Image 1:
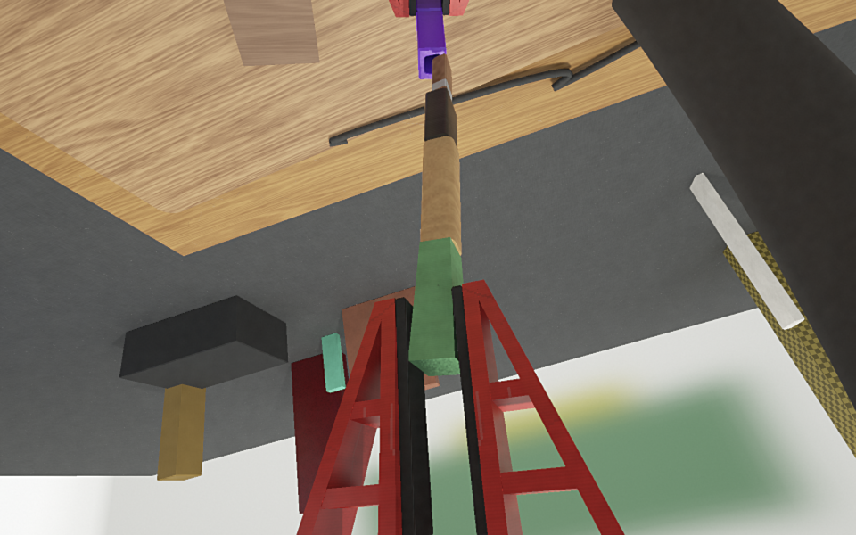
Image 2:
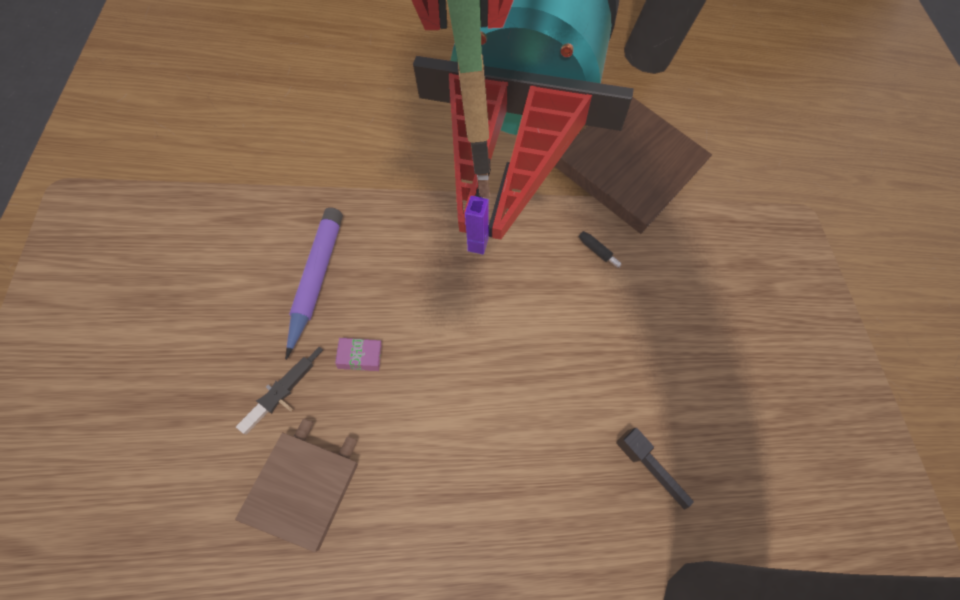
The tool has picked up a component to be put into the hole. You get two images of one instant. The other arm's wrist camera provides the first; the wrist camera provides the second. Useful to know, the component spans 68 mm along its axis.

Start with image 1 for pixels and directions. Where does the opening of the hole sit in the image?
(432, 64)
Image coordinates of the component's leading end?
(441, 62)
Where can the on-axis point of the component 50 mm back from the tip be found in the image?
(441, 260)
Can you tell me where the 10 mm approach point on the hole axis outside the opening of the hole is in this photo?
(434, 93)
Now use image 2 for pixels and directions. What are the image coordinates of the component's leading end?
(484, 192)
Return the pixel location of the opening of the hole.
(476, 205)
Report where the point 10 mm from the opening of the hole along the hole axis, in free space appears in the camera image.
(476, 185)
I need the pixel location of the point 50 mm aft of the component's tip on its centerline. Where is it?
(469, 54)
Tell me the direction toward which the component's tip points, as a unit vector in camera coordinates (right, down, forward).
[0.08, 0.45, 0.89]
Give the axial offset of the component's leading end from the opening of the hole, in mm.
3.5 mm
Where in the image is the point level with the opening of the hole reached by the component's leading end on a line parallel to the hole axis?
(484, 199)
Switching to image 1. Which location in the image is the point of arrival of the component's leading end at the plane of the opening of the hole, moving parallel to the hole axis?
(440, 52)
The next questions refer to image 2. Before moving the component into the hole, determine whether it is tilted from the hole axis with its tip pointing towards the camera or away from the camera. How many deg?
0 degrees
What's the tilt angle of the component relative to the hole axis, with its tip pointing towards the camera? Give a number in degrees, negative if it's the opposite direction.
0
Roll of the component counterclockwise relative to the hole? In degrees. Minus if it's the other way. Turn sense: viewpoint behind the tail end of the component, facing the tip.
18
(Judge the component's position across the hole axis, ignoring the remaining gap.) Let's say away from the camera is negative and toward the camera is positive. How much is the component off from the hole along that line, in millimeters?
-2.4 mm
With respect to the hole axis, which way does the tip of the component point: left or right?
Right
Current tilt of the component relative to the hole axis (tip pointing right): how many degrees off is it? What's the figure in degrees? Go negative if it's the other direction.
4
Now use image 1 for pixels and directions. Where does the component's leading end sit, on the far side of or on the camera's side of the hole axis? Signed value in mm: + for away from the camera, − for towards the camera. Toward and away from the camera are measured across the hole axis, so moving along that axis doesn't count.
-2.8
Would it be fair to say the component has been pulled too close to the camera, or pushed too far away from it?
pulled
